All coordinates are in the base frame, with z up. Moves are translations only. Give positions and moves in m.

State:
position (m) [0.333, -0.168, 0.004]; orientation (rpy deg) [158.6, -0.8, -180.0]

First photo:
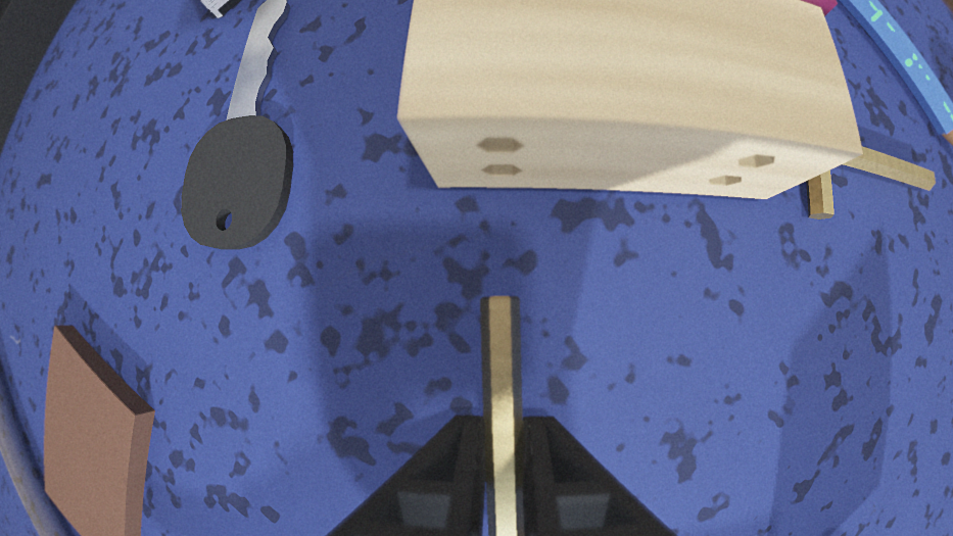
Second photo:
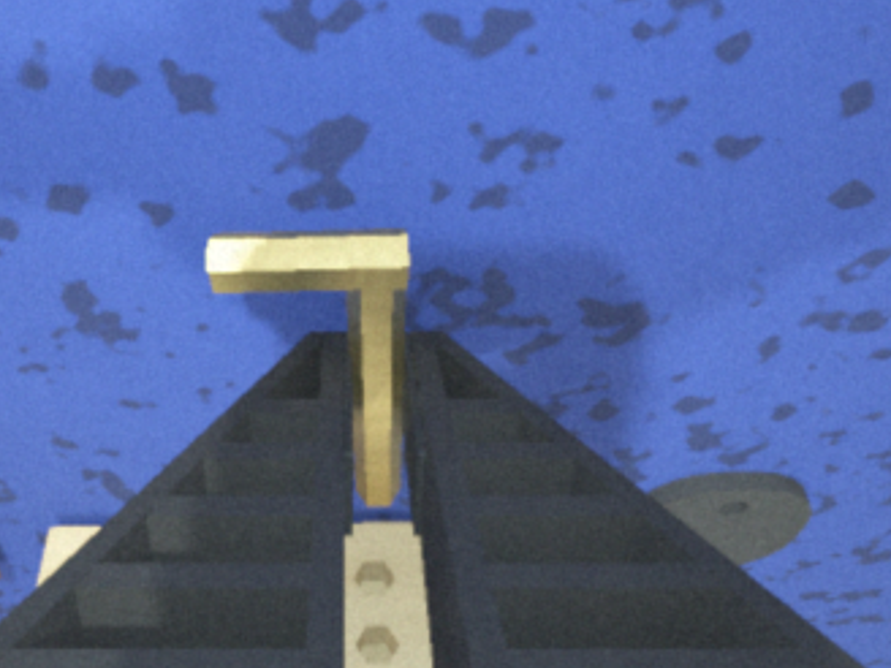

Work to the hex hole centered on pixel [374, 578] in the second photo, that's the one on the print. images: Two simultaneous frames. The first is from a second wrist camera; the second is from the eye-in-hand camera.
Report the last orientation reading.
[158.6, -0.8, -180.0]
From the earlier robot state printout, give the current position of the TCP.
[0.333, -0.168, 0.004]
